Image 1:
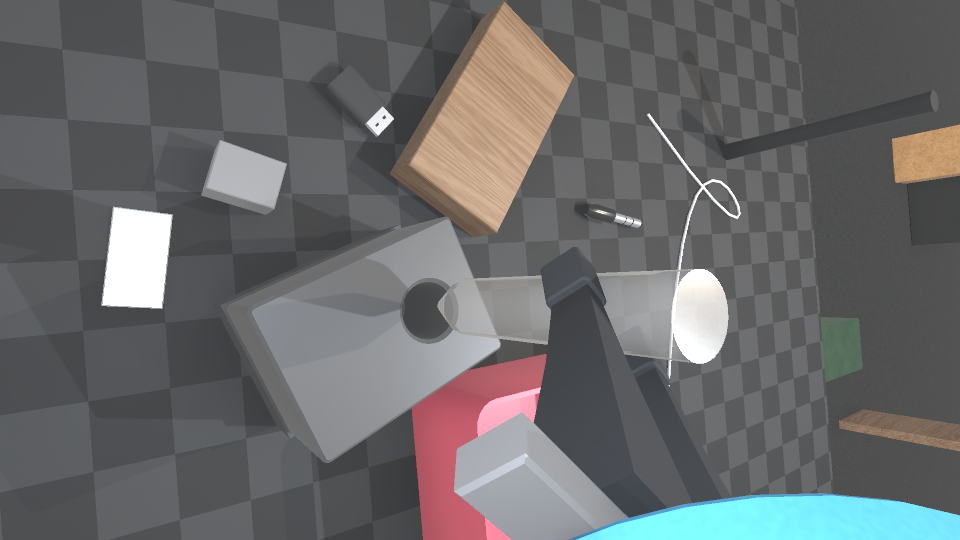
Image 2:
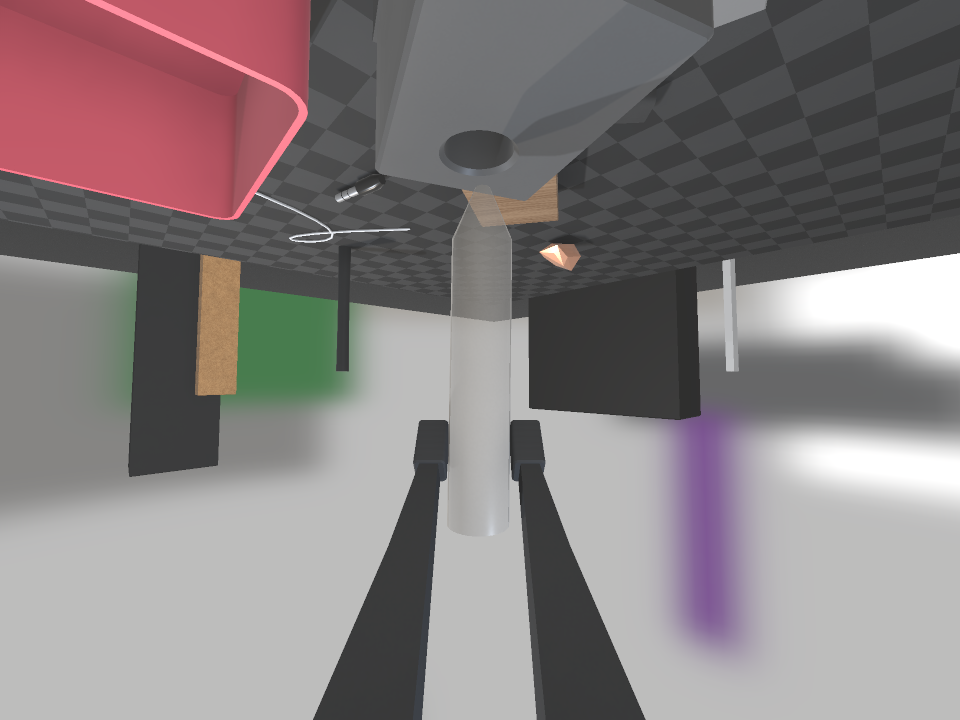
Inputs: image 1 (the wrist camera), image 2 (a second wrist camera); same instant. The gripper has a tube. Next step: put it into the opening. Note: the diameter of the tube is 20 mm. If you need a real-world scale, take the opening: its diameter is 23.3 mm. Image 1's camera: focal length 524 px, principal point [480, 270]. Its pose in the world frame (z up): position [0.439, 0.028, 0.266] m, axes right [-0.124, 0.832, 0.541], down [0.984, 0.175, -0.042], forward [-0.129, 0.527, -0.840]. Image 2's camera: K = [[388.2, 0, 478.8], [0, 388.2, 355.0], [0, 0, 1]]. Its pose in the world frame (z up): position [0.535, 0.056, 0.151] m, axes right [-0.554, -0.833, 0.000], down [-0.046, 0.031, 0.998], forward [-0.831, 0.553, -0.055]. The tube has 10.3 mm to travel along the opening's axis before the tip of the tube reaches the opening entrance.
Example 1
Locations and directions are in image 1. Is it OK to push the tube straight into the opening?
Not yet. Shift the tube 2 mm down in the image. Then slide it straight in.
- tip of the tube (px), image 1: [443, 305]
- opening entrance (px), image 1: [430, 310]
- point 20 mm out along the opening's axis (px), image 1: [455, 311]
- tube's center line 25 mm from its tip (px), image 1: [478, 307]
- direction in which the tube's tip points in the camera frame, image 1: [-0.55, 0.04, 0.83]
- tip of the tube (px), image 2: [482, 188]
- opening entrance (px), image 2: [479, 155]
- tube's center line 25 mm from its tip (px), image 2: [481, 261]
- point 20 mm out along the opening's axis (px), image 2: [479, 214]
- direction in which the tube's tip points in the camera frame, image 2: [0.01, -1.00, 0.05]
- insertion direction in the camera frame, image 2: [0.00, -1.00, 0.06]
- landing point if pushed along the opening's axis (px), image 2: [482, 158]
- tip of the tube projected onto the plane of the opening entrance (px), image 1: [430, 305]
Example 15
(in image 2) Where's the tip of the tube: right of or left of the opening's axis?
right
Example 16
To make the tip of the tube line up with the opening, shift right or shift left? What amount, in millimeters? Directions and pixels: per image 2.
1 mm left
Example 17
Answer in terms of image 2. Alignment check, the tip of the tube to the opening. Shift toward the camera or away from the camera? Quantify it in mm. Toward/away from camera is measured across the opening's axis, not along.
2 mm toward
